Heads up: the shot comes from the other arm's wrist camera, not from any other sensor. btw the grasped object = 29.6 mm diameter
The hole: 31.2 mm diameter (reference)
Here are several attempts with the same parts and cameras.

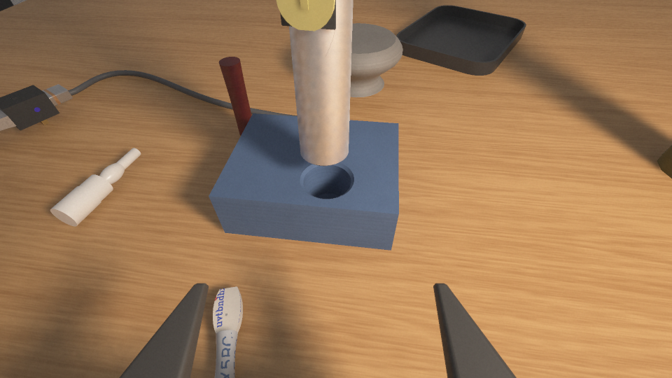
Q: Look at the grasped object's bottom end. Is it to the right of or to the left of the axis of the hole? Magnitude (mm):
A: left, 0.9 mm

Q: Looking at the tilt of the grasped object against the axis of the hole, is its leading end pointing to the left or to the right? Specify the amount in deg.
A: left, 0.6 degrees

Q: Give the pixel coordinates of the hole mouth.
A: (327, 178)

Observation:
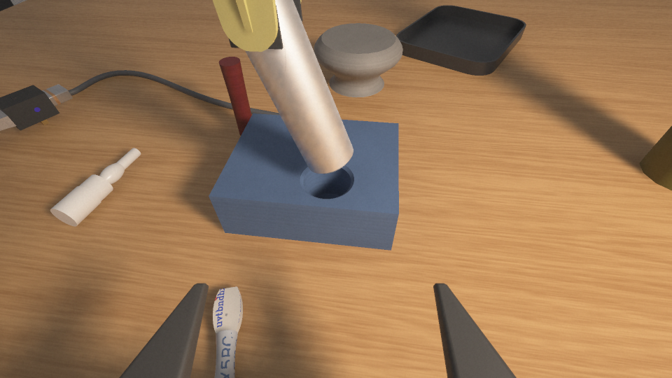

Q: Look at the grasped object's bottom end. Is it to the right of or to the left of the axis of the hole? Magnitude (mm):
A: right, 3.2 mm

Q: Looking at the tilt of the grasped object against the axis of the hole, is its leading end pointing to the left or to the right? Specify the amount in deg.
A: right, 19.7 degrees

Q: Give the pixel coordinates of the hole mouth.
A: (327, 178)

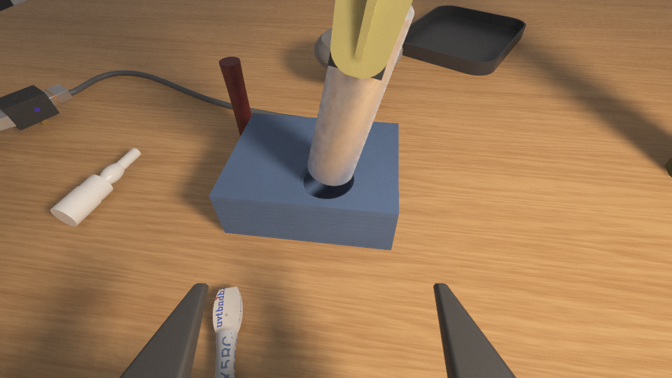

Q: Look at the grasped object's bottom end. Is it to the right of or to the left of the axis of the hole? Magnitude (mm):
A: right, 2.0 mm

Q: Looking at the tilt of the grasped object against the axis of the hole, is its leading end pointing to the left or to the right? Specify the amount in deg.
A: left, 12.5 degrees

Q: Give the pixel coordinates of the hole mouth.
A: (327, 178)

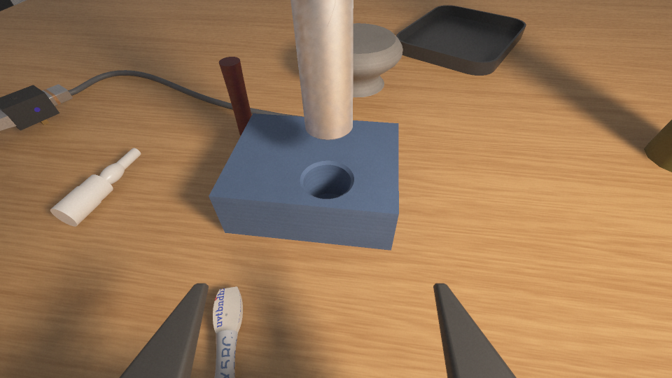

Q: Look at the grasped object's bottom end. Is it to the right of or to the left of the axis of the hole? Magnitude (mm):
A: right, 2.4 mm

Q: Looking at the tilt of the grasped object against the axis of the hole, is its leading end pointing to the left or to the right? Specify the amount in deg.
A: right, 1.3 degrees

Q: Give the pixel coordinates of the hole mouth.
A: (327, 178)

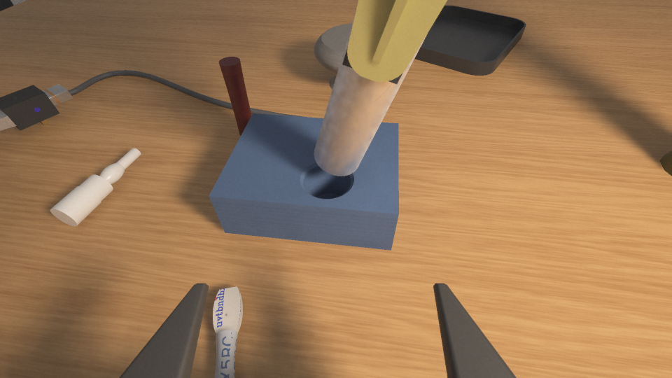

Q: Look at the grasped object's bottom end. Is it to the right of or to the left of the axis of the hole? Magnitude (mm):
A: right, 6.3 mm

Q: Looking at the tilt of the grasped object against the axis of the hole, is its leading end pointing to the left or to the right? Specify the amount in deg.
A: left, 13.8 degrees

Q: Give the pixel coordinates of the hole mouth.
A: (327, 178)

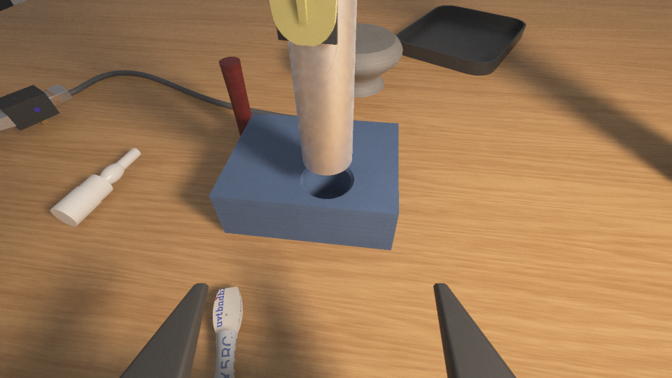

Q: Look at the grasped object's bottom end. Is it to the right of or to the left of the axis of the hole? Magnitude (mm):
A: right, 0.7 mm

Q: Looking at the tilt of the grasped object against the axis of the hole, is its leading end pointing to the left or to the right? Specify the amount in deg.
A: right, 0.5 degrees

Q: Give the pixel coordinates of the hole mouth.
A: (327, 178)
